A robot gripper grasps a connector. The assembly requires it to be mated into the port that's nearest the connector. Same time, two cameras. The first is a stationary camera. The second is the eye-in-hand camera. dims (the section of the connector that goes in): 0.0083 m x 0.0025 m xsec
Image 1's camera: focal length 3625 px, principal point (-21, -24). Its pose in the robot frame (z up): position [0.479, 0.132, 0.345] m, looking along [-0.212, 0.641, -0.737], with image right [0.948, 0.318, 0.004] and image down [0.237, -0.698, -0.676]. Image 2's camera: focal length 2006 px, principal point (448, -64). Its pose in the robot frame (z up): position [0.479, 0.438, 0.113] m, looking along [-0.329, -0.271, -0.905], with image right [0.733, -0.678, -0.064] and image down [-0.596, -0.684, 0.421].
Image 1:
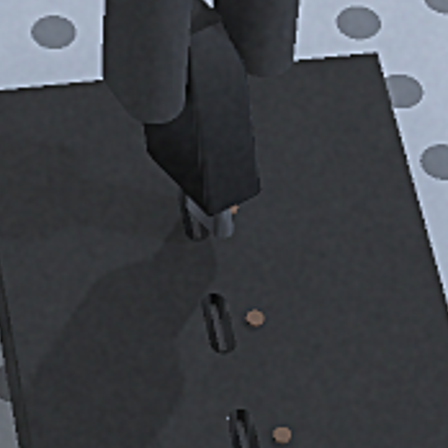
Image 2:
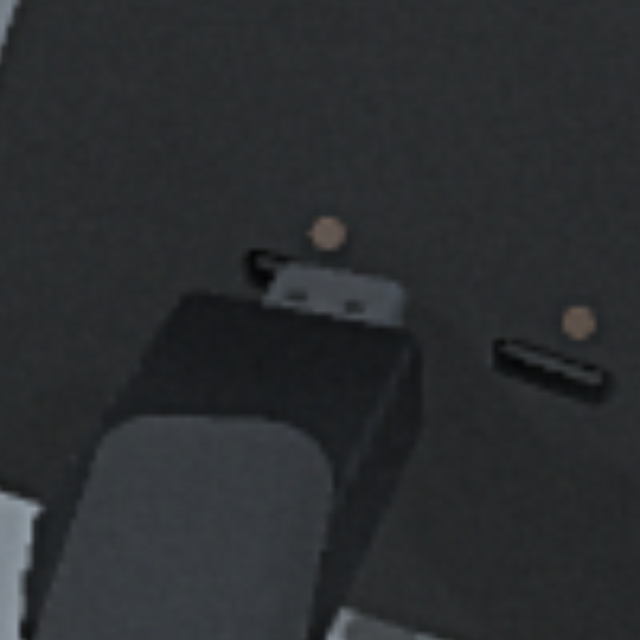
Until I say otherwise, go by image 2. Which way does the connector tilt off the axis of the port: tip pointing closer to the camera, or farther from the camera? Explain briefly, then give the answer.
Tip at (344, 286)
10 mm back along its center line: (286, 389)
If it were straight, that would be at (324, 388)
The difference has a component of 12.0 px farther from the camera
At about 14.15 px/mm, that's 12.0 / 14.15 = 0.8 mm
Its back end leans asin(0.8 / 10) = 5° that way, so its tip points closer to the camera
=> Closer
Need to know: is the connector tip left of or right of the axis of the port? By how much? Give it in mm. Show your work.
Tip at (344, 286), port at (305, 284)
Gap along the axis ≈ 1.0 mm
Pushed straight in, it lands at (346, 276)
Its miss has a component of 38.3 px right
Scale that way ≈ 16.18 px/mm
Offset = 38.3 / 16.18 = 2.4 mm
=> Right, 2.4 mm
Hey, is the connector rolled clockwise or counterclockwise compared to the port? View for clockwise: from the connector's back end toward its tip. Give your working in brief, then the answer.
Across its tip, its midline runs from (281, 274) to (408, 297)
Matched to the port, that would run from (284, 256) to (404, 316)
So it's rolled about 21° counterclockwise
=> Counterclockwise
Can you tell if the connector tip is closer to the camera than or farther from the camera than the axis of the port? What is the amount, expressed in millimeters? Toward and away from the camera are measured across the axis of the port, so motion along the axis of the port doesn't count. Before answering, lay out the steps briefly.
Image 2: tip at (344, 286), port at (305, 284)
Image 1: tip at (210, 219), port at (193, 212)
Let g be the gap along the axis, d the offset away from image 2's camera, and s the offset to the right in image 2
s ≈ 2.4 mm
In image 2 it looks -0.4 mm out along the axis: 0.58 g + 0.81 d - 0.01 s = -0.4
In image 1 it looks -0.7 mm out along the axis: 0.63 g - 0.31 d - 0.72 s = -0.7
Solving: g = 1.0 mm, d = -1.2 mm
=> Closer, 1.2 mm
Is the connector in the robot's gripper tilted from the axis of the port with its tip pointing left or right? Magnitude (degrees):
Right, 12 degrees
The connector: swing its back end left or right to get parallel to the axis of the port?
Right
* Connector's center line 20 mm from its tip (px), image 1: (192, 88)
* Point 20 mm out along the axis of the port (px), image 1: (201, 102)
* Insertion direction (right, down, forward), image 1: [0.00, 0.68, 0.74]
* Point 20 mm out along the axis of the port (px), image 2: (257, 503)
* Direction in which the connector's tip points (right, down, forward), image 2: [0.29, -0.44, 0.85]
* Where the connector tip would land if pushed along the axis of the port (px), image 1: (209, 224)
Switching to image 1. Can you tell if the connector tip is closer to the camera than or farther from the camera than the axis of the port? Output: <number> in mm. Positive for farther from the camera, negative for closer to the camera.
-1.7
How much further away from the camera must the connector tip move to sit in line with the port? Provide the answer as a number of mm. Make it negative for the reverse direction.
1.7
